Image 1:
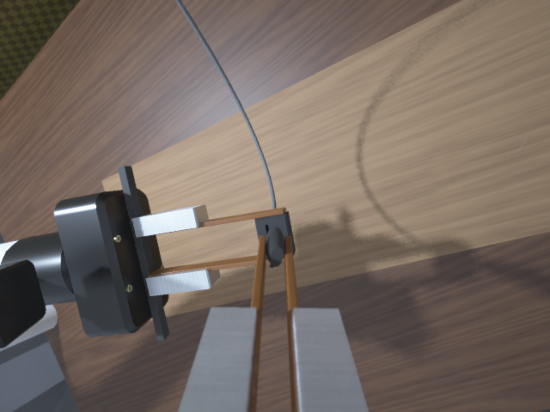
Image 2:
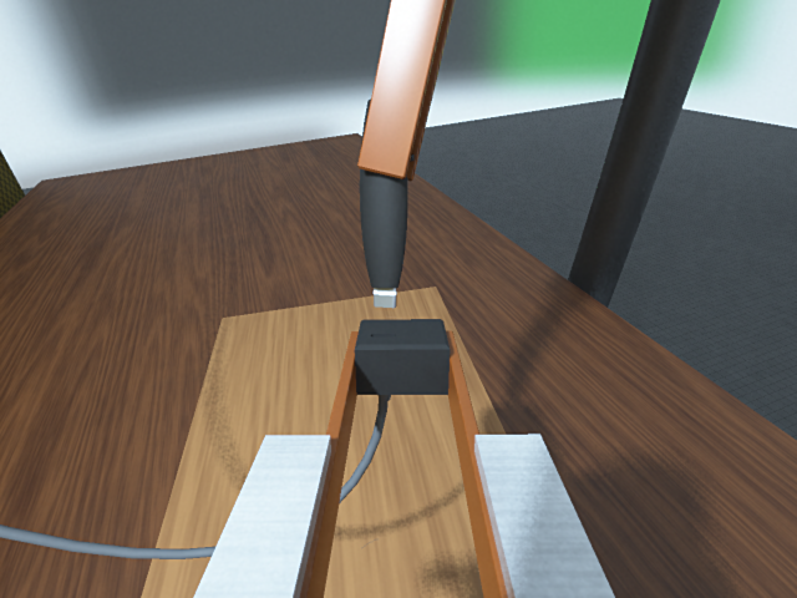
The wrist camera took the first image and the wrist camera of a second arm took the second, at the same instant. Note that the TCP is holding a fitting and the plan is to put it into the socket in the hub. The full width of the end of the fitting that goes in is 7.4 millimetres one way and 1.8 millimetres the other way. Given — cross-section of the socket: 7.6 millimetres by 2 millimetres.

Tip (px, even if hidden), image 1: (273, 232)
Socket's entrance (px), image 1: (267, 230)
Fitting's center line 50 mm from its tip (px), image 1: (276, 251)
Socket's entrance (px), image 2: (383, 335)
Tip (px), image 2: (385, 306)
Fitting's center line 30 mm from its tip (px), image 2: (383, 206)
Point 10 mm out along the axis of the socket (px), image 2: (382, 304)
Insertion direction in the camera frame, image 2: [0.01, 0.94, 0.35]
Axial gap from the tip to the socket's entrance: 7 mm
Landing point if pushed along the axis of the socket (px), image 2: (385, 329)
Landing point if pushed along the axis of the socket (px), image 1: (274, 229)

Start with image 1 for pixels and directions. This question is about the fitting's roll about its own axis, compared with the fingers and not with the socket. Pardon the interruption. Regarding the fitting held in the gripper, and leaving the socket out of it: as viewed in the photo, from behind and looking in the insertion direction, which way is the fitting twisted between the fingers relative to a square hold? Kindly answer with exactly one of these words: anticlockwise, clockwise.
clockwise

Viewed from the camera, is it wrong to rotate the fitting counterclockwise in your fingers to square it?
No

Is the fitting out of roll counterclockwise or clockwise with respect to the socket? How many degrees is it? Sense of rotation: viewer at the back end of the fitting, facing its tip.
Clockwise, 21°

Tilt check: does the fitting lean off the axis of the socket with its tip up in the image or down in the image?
Down

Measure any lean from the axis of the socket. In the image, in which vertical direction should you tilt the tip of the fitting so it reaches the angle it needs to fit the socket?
Up

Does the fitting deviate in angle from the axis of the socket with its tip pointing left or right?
Left

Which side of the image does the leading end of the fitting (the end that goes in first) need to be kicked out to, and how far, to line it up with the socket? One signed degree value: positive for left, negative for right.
-10°
